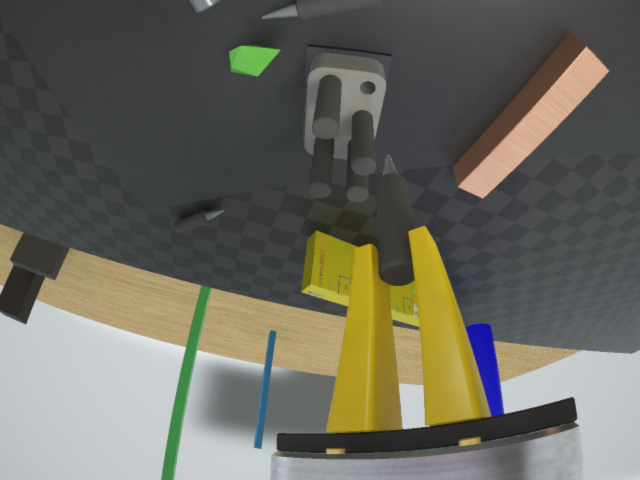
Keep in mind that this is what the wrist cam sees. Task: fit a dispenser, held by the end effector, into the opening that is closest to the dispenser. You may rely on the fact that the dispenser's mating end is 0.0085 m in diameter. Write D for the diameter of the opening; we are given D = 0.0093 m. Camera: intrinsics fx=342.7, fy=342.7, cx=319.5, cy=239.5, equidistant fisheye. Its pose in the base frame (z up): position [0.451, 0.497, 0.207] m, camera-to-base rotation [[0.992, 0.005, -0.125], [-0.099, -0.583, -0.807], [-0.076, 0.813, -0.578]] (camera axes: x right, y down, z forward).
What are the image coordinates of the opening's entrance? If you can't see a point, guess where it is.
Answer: (367, 88)
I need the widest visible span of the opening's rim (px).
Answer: 16
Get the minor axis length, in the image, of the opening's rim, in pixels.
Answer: 13
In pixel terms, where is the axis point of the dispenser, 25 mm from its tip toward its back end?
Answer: (391, 189)
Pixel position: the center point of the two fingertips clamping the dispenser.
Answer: (396, 245)
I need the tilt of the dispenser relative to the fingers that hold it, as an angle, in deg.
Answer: 9
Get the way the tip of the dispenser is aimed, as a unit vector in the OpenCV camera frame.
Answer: [0.09, -0.73, 0.68]
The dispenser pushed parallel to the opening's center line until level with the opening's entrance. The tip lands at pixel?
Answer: (381, 92)
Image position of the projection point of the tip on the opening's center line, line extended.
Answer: (371, 150)
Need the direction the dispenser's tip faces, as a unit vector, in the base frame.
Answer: [0.00, -0.13, -0.99]
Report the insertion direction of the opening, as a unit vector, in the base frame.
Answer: [0.00, 0.00, -1.00]
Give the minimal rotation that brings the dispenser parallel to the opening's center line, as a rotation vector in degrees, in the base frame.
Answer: [8, 0, 0]
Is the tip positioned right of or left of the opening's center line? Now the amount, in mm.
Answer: 7.5 mm right
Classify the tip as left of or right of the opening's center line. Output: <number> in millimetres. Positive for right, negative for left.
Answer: +7.5
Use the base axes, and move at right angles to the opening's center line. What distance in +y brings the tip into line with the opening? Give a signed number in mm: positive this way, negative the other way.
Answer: +3.4
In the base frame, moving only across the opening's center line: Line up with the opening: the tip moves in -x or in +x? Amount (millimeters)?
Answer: 7.8 mm -x
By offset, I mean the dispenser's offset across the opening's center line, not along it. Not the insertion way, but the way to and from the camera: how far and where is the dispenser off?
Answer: 4.0 mm too far from the camera
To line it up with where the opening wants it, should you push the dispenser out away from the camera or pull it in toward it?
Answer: Pull in
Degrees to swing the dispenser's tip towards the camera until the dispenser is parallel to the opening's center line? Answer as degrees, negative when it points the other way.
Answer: +8
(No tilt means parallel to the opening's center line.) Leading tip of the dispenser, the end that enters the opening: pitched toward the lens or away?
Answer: Away
